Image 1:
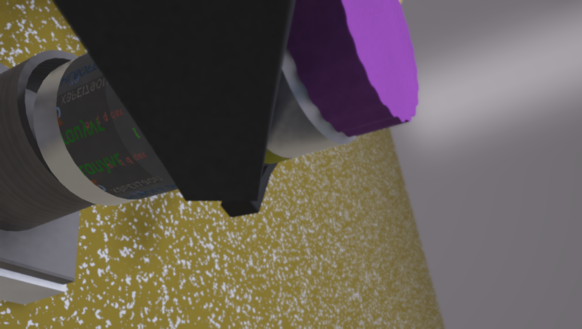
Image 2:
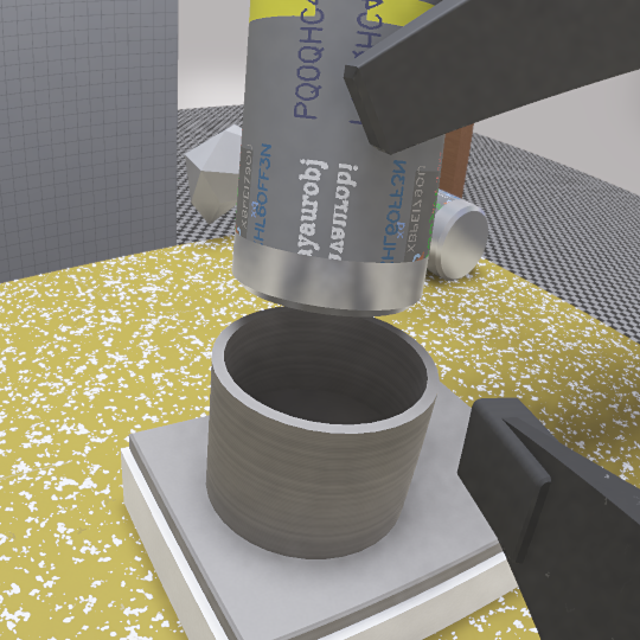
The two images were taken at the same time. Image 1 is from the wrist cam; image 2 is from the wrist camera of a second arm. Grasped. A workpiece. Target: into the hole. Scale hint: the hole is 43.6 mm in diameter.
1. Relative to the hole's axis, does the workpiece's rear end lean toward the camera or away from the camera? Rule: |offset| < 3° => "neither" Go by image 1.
toward
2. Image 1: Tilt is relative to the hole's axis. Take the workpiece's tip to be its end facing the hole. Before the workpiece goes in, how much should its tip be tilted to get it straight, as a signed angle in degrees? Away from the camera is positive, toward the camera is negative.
-10°
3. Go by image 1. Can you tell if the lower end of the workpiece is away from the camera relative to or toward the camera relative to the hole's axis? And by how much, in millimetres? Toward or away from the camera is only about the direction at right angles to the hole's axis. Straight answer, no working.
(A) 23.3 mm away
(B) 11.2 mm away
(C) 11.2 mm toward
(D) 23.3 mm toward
C
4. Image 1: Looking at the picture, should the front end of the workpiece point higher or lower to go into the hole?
lower
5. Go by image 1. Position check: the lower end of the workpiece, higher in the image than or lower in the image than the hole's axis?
lower
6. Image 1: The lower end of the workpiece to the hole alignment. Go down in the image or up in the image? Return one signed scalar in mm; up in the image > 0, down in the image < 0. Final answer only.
+4.1
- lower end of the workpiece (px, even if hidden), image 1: (97, 134)
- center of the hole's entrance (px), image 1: (85, 124)
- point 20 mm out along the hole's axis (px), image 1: (136, 101)
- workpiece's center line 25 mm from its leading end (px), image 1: (160, 110)
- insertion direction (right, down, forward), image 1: [-0.88, 0.31, 0.35]
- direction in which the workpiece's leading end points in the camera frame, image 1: [-0.84, 0.22, 0.50]
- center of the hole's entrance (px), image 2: (326, 359)
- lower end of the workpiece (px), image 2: (326, 288)
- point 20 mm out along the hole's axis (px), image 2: (339, 273)
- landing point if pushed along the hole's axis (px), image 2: (320, 330)
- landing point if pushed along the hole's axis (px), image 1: (69, 147)
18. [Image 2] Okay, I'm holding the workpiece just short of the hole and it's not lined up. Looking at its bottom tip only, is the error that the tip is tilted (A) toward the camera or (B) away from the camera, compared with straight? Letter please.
A
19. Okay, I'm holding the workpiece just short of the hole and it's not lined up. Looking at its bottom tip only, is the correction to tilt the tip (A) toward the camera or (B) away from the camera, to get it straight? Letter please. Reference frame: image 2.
B
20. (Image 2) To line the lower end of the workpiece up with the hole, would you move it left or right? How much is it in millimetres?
2.3 mm right
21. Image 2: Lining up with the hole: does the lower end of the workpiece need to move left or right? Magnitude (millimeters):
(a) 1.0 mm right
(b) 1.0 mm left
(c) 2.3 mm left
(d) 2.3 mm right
d
